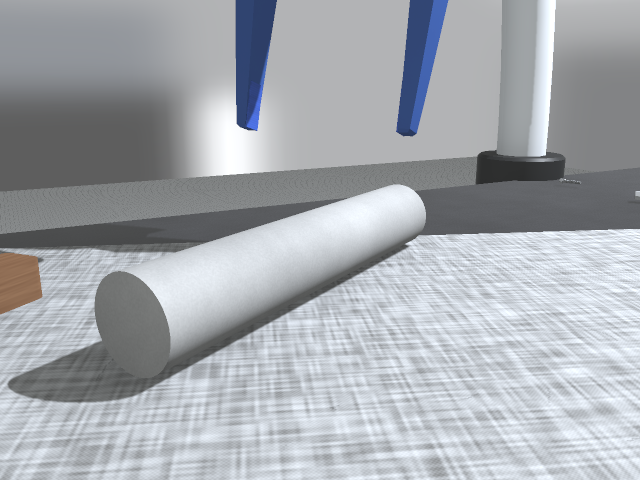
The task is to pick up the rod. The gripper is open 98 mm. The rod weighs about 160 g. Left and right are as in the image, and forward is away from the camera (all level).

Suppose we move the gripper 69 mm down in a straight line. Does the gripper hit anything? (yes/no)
yes
